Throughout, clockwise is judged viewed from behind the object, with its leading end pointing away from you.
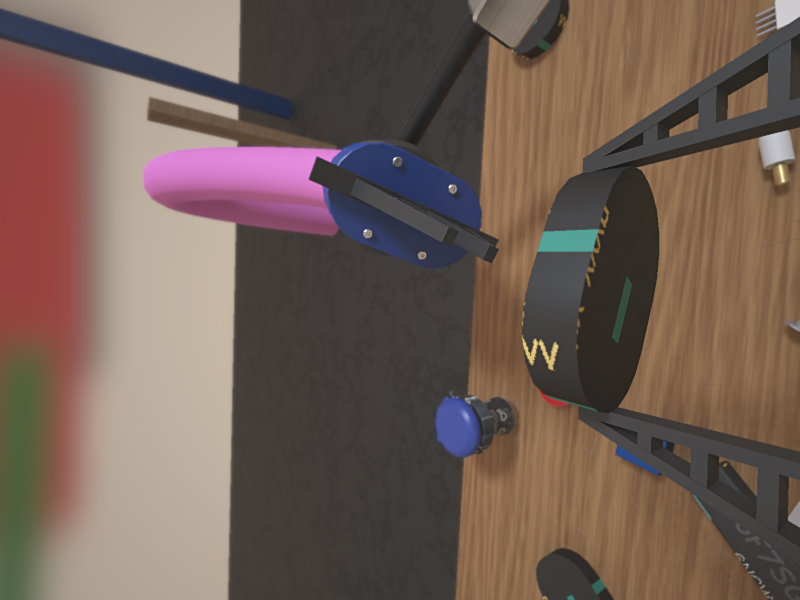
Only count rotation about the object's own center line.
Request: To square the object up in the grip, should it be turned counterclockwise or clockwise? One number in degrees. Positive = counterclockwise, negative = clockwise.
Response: 24
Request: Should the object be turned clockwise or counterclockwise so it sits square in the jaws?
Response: counterclockwise
